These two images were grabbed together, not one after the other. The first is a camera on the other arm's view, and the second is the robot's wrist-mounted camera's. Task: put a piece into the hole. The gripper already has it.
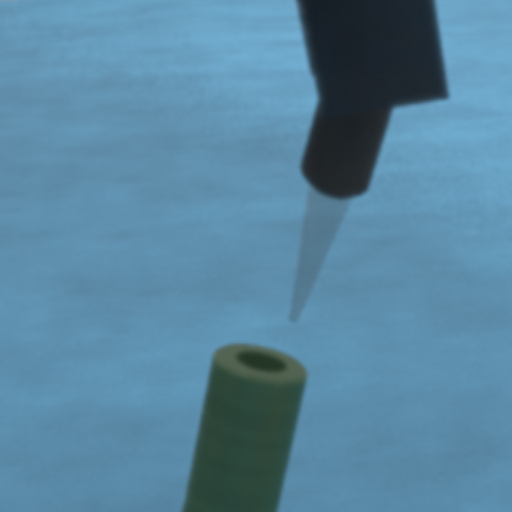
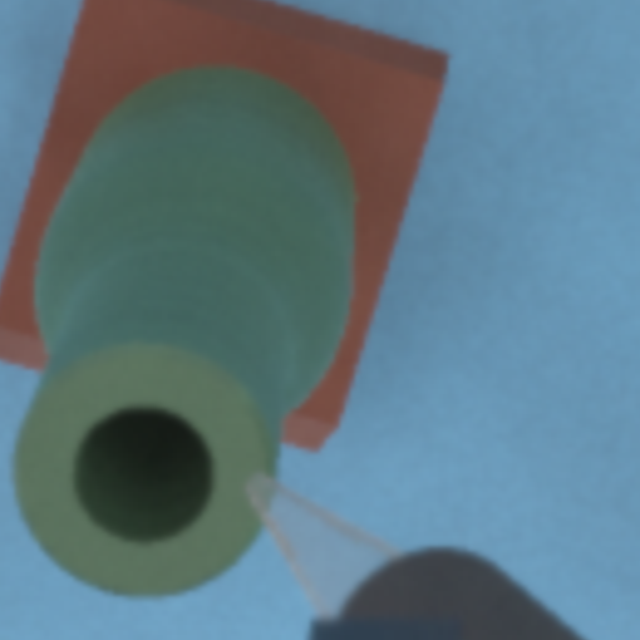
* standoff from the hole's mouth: 7.8 mm
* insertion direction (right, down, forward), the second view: [0.00, -0.14, 0.99]
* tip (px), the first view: x=293, y=319
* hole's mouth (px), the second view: x=143, y=474
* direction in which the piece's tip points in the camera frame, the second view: [-0.33, -0.11, 0.94]

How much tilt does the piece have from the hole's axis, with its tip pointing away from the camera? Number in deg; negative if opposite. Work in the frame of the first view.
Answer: 19
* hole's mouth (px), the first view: x=261, y=361

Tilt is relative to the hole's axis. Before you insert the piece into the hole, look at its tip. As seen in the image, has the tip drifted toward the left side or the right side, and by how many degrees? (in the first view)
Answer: The left side, 3 degrees

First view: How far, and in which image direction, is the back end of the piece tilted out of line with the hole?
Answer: 3° to the right
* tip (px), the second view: x=257, y=485

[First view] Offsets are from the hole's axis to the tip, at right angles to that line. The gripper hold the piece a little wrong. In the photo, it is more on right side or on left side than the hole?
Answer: Right side

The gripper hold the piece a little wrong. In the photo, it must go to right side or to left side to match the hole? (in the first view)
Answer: Left side
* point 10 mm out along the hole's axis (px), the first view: x=277, y=283
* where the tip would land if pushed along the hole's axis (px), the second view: x=265, y=428
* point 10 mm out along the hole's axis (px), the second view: x=123, y=552
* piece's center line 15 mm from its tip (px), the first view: x=323, y=215

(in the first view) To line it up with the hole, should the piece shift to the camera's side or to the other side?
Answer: the other side

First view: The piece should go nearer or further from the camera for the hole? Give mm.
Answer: Further, 4.9 mm.
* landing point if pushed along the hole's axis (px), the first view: x=280, y=381
